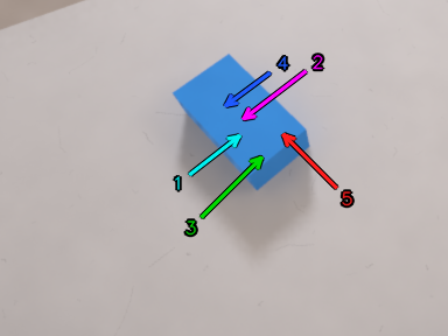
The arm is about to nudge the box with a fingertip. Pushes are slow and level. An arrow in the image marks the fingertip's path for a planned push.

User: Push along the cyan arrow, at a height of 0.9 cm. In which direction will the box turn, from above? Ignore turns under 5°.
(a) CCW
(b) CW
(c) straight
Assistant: a
